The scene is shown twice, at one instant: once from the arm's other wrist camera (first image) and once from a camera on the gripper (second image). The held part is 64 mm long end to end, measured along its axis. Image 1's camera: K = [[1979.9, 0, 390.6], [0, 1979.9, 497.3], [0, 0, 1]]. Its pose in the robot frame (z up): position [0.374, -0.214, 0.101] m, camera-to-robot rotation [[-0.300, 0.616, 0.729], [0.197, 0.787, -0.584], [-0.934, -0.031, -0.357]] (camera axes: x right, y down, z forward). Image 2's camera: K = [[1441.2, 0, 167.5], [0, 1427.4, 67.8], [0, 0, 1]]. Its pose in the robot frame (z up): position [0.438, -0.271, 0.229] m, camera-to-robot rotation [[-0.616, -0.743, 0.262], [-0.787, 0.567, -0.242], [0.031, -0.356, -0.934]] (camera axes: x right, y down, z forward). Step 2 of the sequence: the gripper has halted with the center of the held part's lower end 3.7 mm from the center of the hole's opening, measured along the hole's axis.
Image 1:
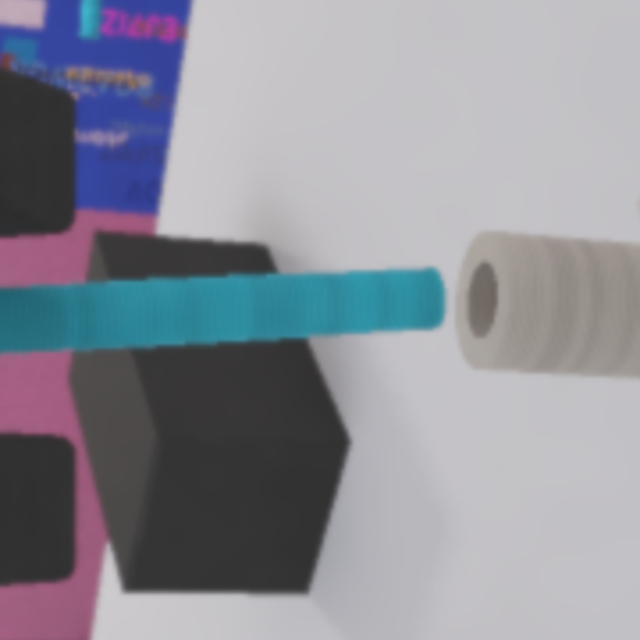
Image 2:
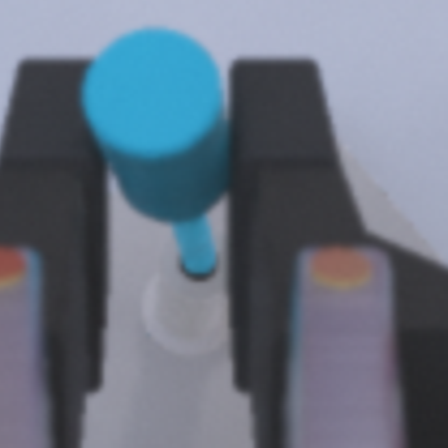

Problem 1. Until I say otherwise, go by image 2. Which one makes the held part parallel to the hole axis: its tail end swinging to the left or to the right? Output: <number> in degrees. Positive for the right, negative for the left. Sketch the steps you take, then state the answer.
Tip at [199, 256]
50 mm back along its center line: [165, 137]
If it were straight, that would be at [226, 134]
The difference has a component of 60.7 px to the left
At about 10.61 px/mm, that's 60.7 / 10.61 = 5.7 mm
Its tail end leans asin(5.7 / 50) = 7° that way, so its tip points to the right
Answer: 7

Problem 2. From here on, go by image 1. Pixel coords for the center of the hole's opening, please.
[482, 300]

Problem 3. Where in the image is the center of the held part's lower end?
[434, 298]

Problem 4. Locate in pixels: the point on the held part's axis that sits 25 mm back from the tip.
[80, 316]

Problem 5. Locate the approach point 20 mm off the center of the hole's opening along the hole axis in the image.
[208, 280]

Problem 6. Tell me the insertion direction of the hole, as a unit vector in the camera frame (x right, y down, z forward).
[0.93, 0.03, 0.36]

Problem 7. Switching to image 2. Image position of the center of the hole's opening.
[198, 261]

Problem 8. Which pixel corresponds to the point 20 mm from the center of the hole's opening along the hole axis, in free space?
[207, 222]

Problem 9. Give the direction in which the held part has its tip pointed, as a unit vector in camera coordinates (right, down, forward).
[0.08, 0.35, 0.93]

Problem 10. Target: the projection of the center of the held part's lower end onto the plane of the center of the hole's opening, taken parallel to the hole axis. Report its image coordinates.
[197, 263]

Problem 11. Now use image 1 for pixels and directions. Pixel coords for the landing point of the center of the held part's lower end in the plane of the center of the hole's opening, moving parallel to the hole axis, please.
[483, 302]
